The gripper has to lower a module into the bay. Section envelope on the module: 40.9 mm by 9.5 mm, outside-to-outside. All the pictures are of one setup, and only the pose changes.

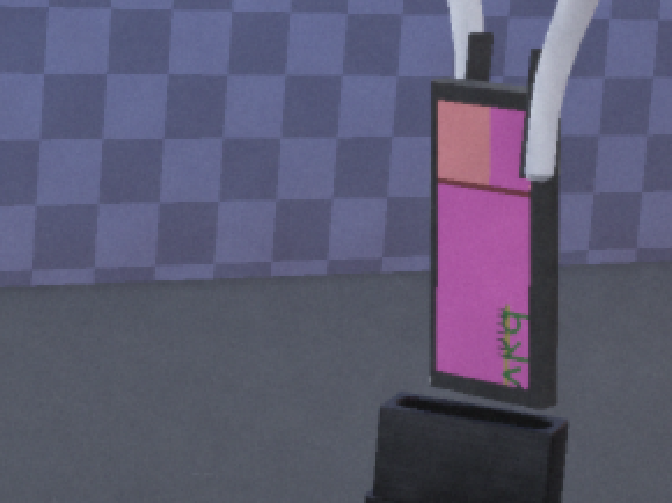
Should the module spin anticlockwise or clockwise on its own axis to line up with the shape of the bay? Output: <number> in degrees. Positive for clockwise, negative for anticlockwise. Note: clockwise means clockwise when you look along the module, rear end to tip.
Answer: -21.5
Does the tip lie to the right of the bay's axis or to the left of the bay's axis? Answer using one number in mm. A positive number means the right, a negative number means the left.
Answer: +4.4
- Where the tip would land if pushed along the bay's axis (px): x=491, y=408

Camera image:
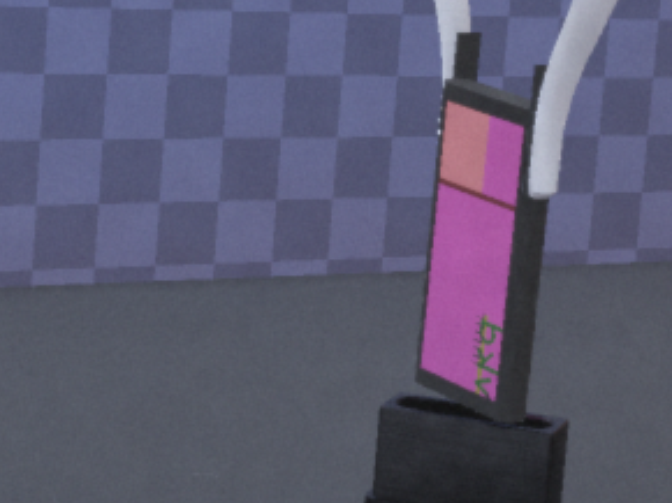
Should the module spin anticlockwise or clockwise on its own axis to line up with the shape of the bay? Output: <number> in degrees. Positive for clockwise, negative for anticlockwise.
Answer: -32.8
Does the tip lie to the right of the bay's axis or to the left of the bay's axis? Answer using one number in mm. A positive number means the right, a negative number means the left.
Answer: -1.9
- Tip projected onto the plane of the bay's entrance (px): x=467, y=409

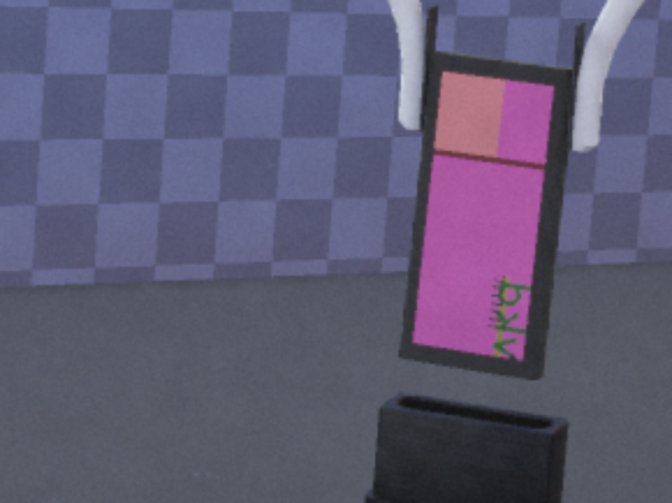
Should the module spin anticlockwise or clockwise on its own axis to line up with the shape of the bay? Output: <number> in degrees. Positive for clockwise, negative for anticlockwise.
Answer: 0.0
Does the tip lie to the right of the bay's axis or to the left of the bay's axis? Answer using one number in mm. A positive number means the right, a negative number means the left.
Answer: -2.2
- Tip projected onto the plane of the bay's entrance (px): x=467, y=401

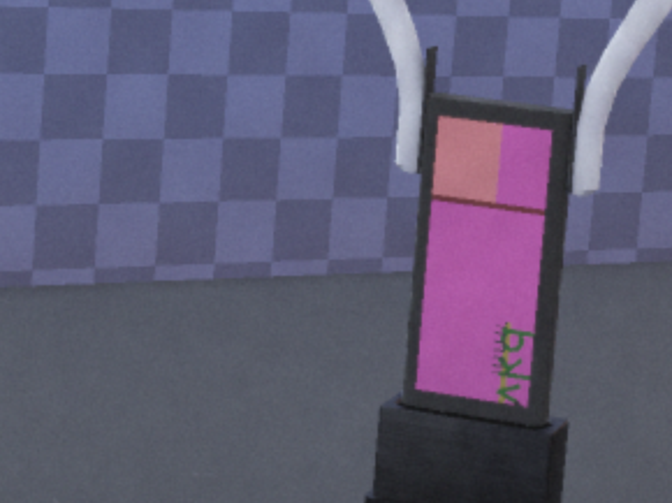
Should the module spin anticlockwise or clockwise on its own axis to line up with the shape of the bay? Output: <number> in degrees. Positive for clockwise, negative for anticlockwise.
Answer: 0.0
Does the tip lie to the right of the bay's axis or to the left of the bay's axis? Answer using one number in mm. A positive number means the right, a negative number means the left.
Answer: 0.0
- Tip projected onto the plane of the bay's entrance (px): x=474, y=412
